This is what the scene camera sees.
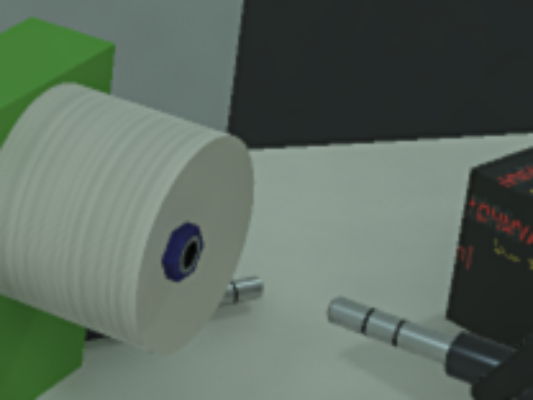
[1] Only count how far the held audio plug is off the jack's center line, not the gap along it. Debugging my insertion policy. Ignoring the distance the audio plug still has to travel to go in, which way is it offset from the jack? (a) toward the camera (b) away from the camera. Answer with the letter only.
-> a
